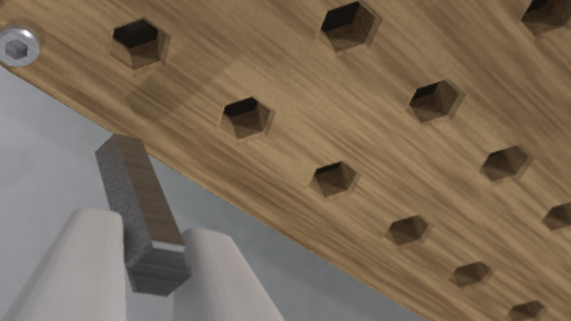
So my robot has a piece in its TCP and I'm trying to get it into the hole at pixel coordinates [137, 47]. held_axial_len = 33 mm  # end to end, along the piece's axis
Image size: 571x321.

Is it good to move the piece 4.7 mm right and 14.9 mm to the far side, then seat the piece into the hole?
No. That move goes the wrong way. Swing the piece's tail end 7° left and 14° to the far side, pivoting on its tip. Turn it 21° clockwise, as seen from its tail end. Shift the piece 4.7 mm right and 14.9 mm to the near side. Then guide it straight in.
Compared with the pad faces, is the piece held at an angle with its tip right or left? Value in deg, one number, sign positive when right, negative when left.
-1
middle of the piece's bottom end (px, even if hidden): (120, 155)
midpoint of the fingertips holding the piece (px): (149, 230)
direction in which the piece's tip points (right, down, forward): [-0.18, -0.45, 0.87]
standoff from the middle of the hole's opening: 8.3 mm
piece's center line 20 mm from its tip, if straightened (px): (128, 246)
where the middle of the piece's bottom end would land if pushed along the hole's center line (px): (118, 124)
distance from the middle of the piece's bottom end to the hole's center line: 15.6 mm
